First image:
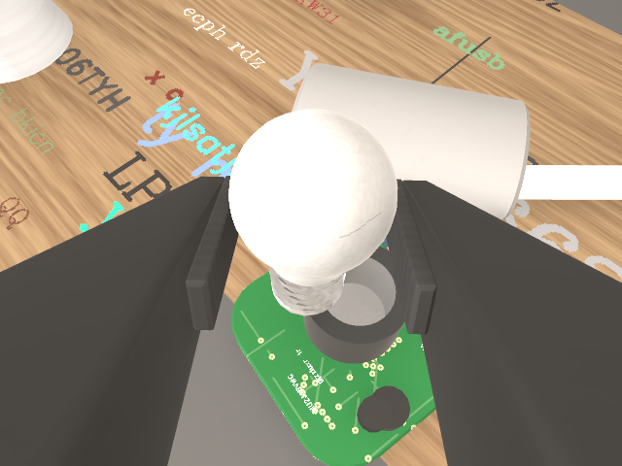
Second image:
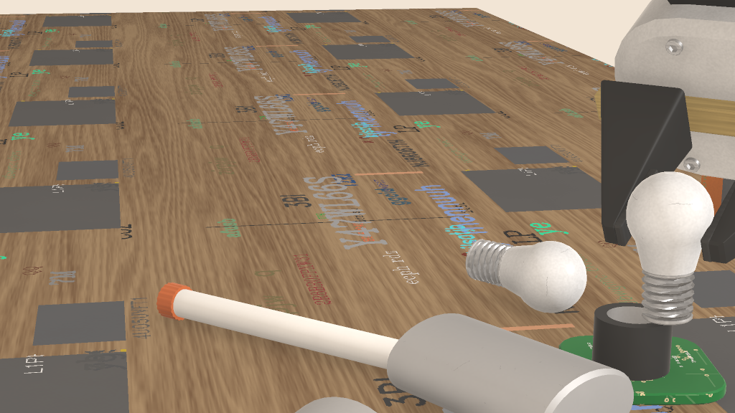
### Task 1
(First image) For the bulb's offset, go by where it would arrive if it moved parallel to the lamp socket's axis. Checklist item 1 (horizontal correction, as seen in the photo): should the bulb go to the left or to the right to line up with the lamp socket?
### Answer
Right

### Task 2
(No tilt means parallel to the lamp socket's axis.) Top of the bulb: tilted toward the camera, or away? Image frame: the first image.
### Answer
Away

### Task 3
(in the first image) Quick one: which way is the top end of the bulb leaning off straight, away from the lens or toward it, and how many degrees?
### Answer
Away from the lens, 2°

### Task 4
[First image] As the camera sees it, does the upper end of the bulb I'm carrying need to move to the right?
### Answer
No

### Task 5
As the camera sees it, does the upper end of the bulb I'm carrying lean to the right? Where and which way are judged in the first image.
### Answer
Yes

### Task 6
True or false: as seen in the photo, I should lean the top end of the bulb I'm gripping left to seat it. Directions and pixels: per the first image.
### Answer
True
